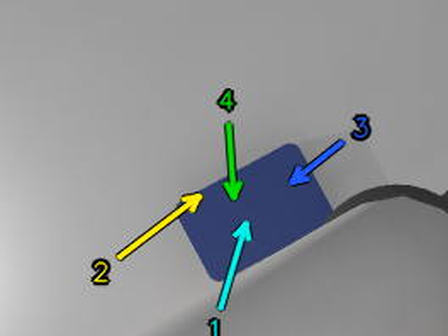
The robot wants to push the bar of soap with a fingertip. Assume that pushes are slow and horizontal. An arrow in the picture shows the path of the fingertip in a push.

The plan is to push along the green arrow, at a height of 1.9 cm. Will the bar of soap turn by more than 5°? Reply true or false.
true

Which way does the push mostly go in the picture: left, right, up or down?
down
